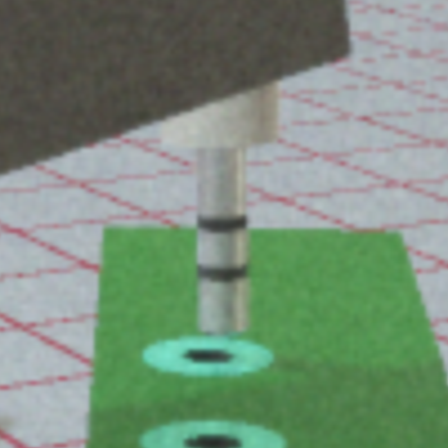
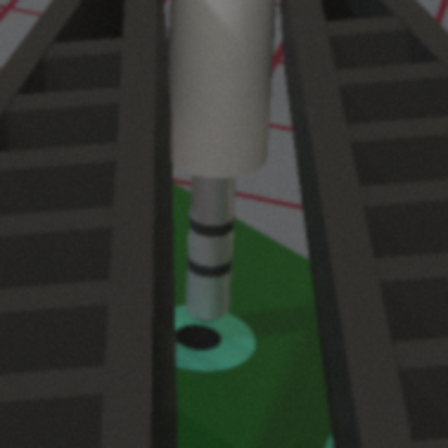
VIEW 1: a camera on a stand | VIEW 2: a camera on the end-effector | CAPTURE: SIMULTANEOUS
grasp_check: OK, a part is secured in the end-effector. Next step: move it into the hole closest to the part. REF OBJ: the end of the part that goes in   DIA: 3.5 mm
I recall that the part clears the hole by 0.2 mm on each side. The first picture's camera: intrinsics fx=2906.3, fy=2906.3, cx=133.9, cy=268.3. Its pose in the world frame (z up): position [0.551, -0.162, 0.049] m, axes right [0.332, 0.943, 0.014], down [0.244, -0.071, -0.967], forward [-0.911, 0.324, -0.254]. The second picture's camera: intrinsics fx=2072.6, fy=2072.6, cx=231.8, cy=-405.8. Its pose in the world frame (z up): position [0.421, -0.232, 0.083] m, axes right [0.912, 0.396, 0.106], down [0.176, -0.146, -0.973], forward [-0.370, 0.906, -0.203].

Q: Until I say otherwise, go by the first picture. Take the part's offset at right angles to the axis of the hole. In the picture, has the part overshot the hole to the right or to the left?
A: It has overshot to the right.
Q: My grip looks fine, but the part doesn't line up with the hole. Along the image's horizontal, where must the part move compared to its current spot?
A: To the left of it.
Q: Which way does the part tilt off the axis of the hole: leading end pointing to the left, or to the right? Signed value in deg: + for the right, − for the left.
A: 2
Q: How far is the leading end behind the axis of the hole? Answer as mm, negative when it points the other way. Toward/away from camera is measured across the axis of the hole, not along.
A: 0
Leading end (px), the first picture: (224, 334)
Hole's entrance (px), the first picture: (208, 356)
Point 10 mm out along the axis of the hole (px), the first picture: (211, 218)
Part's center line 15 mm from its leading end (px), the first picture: (220, 123)
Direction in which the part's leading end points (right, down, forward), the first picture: [0.03, 0.98, 0.22]
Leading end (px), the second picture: (206, 313)
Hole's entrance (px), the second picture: (197, 337)
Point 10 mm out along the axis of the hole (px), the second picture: (210, 223)
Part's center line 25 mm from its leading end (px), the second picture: (222, 22)
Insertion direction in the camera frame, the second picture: [-0.11, 0.97, 0.20]
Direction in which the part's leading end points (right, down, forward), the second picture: [-0.05, 0.98, 0.21]
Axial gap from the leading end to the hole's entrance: 2 mm
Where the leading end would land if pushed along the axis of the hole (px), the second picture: (204, 331)
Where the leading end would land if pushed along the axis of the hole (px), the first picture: (224, 355)
